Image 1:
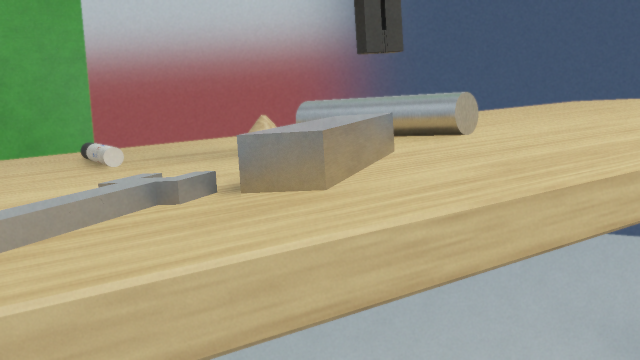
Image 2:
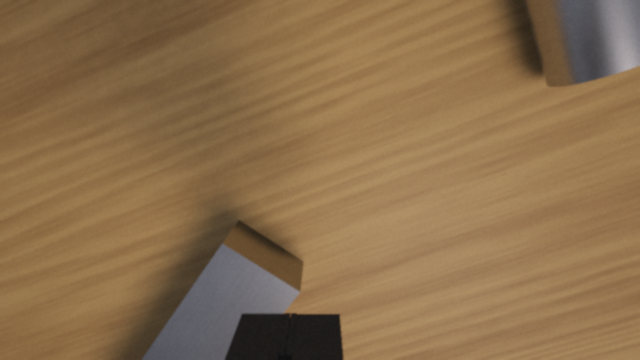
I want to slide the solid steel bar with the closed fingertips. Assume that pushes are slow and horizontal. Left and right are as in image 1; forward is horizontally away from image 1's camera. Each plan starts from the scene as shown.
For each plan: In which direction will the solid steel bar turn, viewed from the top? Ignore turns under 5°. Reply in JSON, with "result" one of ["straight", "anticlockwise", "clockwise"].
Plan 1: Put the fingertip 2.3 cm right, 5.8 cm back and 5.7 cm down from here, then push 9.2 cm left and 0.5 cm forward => {"result": "anticlockwise"}
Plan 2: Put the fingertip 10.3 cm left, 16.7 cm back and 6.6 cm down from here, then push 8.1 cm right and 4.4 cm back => {"result": "anticlockwise"}
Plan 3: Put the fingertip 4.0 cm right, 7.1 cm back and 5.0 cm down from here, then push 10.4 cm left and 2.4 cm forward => {"result": "anticlockwise"}
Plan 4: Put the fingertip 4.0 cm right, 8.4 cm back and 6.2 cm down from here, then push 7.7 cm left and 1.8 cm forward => {"result": "anticlockwise"}
